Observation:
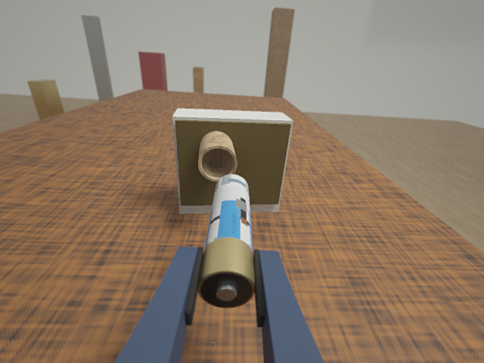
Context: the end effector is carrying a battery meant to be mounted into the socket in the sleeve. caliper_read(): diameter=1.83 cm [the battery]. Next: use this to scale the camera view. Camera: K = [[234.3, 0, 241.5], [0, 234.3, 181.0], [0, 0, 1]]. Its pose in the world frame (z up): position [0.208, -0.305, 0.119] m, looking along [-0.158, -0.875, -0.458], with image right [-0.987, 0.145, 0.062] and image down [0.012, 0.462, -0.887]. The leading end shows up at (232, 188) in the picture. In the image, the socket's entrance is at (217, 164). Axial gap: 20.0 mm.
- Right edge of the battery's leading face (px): (248, 187)
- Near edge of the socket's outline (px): (215, 149)
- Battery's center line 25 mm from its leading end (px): (230, 215)
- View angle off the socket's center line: 23.5°
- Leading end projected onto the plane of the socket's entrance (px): (229, 173)

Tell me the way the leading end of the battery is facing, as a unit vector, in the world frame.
[-0.13, -0.99, 0.02]

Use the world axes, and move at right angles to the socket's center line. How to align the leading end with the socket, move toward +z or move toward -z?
+z

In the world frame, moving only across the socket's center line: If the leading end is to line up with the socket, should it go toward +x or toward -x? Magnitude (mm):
7 mm +x

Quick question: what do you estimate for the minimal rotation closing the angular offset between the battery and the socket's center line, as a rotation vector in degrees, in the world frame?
[1, 0, 7]

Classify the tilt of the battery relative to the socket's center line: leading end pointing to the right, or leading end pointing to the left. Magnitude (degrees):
6.6° right

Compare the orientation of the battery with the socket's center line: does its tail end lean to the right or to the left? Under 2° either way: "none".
Left

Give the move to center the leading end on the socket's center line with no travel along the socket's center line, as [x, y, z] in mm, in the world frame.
[7.3, -0.2, 5.9]

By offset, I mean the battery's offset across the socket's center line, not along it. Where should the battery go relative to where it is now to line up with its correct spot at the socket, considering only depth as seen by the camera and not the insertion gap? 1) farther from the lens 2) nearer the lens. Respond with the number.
2

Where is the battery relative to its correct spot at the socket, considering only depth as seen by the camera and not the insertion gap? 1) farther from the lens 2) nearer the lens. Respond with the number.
1
